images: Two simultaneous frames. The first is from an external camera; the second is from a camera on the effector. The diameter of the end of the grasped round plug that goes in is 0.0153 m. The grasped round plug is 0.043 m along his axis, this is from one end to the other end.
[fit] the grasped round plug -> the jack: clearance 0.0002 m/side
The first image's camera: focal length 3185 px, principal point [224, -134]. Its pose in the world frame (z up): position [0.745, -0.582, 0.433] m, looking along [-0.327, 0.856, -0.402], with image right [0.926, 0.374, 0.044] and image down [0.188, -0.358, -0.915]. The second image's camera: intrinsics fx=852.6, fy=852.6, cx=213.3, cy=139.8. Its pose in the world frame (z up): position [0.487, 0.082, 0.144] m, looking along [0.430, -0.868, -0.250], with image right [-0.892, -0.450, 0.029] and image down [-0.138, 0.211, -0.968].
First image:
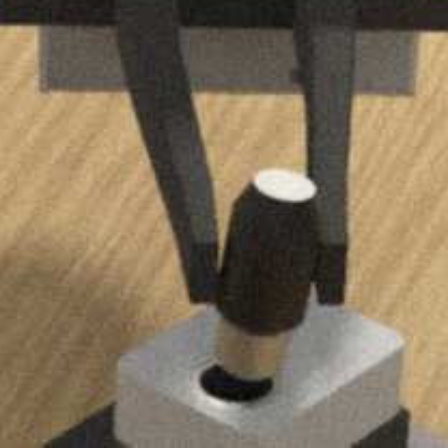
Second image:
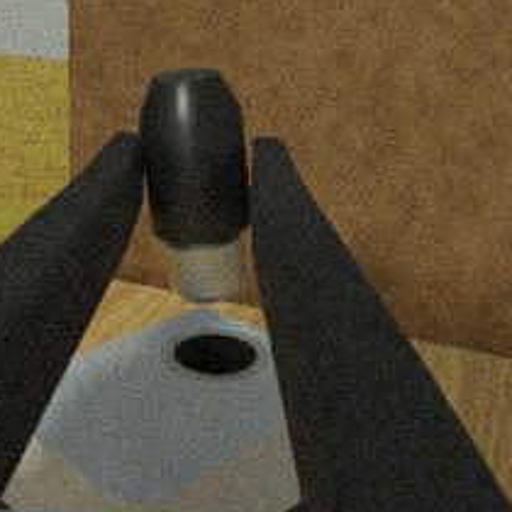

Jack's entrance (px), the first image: [236, 382]
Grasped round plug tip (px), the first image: [247, 366]
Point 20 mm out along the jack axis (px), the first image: [240, 300]
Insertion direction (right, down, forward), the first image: [-0.04, 0.91, 0.40]
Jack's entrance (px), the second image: [215, 353]
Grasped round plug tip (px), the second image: [209, 291]
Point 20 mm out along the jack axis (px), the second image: [218, 254]
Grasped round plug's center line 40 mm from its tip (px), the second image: [187, 89]
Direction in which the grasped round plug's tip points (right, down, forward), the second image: [0.10, 0.96, 0.26]
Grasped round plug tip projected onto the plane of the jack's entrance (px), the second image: [208, 333]
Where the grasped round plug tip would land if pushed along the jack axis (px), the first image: [245, 403]
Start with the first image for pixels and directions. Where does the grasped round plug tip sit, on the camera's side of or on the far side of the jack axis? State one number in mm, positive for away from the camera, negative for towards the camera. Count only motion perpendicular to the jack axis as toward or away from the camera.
-8
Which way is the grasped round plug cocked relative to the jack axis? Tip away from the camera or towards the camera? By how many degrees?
Towards, 2°
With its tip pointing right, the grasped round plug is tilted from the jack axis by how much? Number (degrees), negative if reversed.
-7
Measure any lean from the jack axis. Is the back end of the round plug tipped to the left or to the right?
right
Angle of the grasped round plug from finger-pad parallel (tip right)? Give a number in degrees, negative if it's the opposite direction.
-7
